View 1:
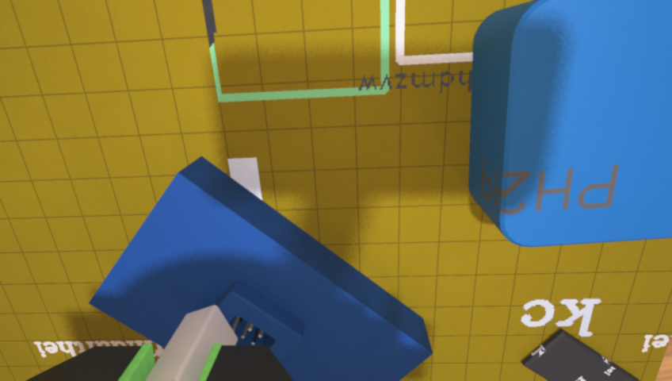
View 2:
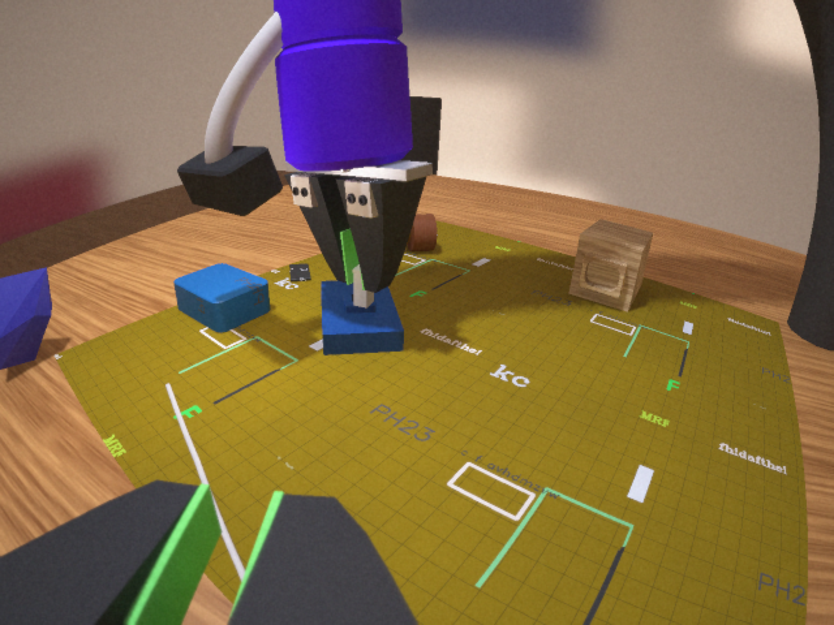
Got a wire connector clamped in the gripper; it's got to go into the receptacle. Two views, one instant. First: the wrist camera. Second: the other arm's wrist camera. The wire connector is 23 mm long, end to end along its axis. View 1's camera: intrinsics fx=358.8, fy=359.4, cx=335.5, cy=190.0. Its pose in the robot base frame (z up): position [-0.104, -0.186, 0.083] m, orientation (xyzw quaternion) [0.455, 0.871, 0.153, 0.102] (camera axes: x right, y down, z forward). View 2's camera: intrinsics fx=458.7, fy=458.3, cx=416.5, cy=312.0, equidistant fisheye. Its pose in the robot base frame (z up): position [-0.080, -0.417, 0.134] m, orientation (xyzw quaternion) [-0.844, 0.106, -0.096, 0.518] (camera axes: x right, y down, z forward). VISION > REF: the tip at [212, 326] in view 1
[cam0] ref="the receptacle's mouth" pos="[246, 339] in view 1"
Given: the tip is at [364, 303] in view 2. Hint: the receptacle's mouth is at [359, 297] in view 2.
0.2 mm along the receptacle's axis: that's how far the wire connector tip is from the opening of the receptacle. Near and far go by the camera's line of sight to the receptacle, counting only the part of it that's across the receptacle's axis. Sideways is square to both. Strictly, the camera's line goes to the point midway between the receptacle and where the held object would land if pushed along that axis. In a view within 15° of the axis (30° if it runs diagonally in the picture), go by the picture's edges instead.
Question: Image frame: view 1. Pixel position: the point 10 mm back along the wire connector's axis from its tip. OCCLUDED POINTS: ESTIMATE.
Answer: [194, 361]
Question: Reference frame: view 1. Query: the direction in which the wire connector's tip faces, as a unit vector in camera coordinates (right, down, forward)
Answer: [0.04, -0.36, 0.93]
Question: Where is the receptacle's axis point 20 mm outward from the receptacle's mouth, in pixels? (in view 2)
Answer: [359, 266]
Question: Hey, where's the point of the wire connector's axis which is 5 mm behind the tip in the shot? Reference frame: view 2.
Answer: [364, 295]
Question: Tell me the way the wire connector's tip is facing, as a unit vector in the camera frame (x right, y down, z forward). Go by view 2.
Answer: [-0.05, 0.89, 0.45]
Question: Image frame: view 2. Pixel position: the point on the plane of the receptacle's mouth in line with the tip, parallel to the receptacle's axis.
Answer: [364, 303]
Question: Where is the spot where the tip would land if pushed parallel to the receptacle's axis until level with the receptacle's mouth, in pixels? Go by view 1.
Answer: [212, 326]
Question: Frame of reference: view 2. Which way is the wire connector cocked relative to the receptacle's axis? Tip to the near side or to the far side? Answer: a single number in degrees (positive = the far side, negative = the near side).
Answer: 0
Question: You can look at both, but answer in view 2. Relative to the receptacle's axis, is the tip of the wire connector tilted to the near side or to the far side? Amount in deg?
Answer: 0°
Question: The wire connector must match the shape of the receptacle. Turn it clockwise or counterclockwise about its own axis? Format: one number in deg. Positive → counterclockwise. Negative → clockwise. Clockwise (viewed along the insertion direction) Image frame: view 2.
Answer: 29
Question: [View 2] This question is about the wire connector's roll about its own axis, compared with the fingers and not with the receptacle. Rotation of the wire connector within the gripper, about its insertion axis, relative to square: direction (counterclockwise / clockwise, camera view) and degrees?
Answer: counterclockwise, 23°
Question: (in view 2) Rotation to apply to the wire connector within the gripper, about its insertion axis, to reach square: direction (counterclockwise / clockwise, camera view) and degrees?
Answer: clockwise, 23°
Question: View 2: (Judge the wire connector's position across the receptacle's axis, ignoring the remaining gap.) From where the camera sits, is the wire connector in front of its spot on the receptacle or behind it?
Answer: in front
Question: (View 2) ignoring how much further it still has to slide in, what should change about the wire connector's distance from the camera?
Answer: make it farther
